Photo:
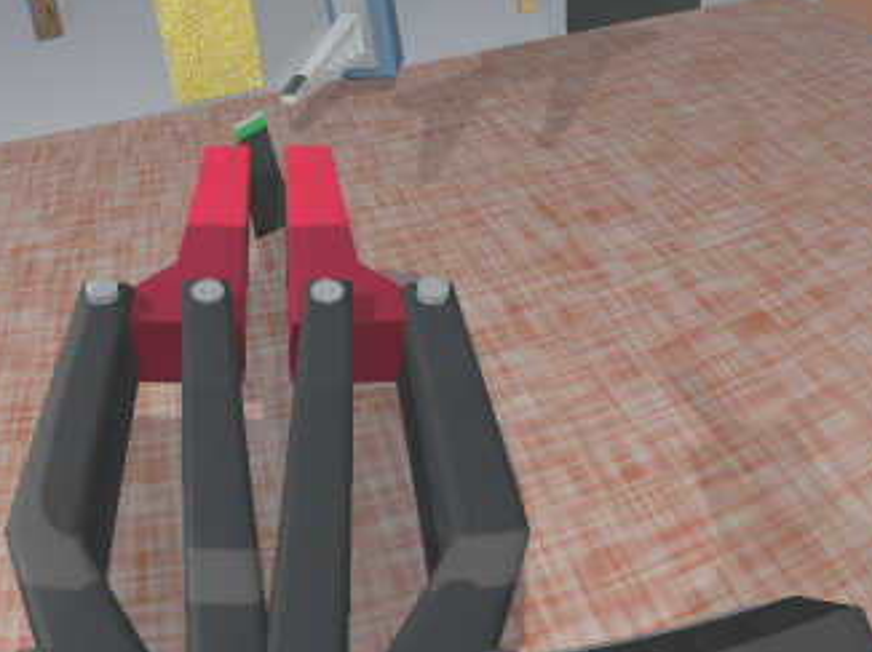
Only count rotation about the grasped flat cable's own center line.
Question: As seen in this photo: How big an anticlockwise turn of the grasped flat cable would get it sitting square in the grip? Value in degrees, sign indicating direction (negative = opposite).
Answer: -28
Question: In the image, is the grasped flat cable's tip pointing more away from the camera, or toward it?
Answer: Away
